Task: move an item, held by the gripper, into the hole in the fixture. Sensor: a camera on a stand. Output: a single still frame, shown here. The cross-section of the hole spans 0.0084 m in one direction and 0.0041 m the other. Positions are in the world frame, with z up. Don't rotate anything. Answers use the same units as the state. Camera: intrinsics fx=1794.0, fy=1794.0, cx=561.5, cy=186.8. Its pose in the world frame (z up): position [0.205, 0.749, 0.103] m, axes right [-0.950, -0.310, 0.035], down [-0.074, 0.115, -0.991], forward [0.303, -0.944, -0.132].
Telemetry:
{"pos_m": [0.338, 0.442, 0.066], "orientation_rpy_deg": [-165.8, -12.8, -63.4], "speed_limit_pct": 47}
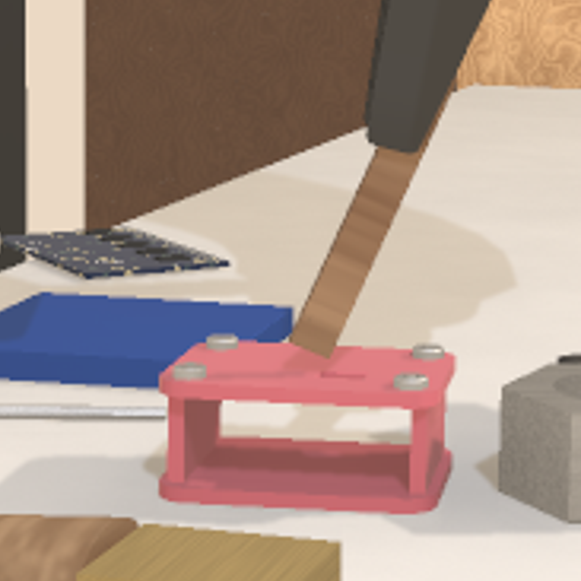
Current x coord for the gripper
0.338 m
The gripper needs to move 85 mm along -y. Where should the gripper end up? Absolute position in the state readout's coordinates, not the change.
[0.338, 0.357, 0.066]
